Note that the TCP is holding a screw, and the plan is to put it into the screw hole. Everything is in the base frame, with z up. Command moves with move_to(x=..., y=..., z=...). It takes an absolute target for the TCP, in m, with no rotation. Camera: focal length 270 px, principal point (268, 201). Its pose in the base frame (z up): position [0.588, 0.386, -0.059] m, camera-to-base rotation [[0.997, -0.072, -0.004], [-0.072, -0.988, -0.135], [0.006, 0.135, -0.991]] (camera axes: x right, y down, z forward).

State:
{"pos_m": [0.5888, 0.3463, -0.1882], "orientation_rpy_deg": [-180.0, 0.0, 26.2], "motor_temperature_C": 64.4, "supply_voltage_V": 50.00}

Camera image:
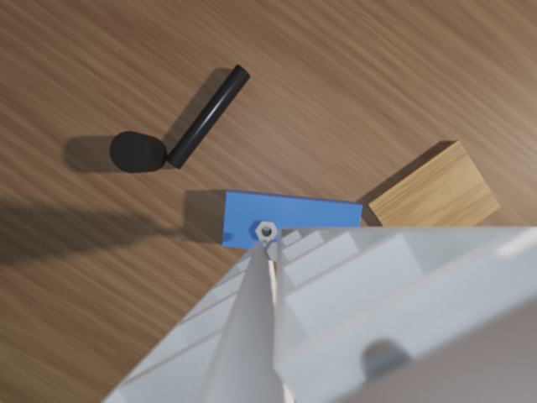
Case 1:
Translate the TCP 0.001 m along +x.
move_to(x=0.5898, y=0.3463, z=-0.1882)

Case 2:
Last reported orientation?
[-180.0, 0.0, 26.2]

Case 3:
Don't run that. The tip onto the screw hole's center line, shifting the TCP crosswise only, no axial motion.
move_to(x=0.5885, y=0.3493, z=-0.1882)
